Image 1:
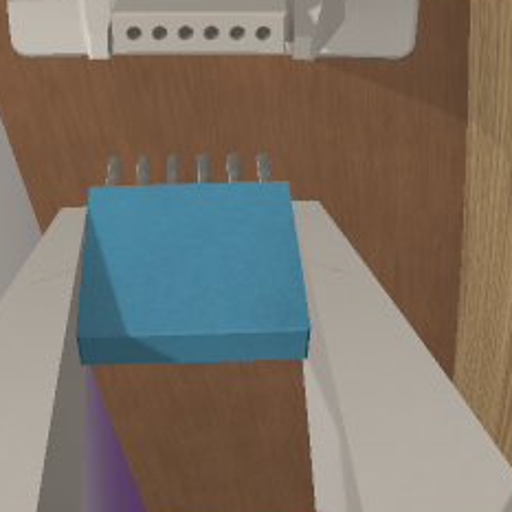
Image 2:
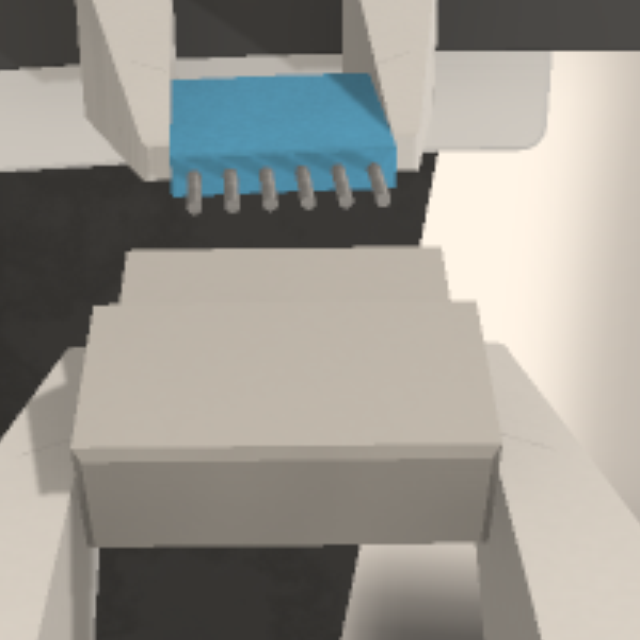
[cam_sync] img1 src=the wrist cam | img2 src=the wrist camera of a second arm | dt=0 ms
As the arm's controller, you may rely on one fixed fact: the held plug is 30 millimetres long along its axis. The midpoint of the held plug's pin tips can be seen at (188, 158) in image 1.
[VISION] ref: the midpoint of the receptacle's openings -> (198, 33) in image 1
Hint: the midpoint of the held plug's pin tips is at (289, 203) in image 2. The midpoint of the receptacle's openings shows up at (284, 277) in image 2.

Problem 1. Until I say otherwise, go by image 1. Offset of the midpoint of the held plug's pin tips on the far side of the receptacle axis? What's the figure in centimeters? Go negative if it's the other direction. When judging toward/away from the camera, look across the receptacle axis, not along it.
0.76
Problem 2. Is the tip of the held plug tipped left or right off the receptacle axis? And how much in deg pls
5° left
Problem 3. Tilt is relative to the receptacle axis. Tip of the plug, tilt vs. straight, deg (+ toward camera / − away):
8°
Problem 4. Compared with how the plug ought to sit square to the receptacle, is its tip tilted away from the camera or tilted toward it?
Toward it
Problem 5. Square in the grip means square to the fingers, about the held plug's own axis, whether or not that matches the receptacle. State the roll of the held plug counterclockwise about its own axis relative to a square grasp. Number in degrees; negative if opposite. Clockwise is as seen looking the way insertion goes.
0
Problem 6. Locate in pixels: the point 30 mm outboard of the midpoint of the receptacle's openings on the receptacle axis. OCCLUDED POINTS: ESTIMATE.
(187, 133)
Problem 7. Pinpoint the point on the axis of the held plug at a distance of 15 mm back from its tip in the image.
(190, 243)
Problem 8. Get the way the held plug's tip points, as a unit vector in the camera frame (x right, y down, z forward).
[-0.03, -0.70, 0.71]
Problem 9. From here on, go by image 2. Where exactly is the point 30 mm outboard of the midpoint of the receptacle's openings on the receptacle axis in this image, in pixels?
(282, 89)
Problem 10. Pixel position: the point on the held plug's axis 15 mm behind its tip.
(279, 142)
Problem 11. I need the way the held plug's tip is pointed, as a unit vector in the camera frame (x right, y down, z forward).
[0.07, 0.58, -0.81]
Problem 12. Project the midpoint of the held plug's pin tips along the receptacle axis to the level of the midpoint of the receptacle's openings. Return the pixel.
(292, 352)
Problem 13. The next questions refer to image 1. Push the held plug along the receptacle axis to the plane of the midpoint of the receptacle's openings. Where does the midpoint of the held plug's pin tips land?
(195, 84)
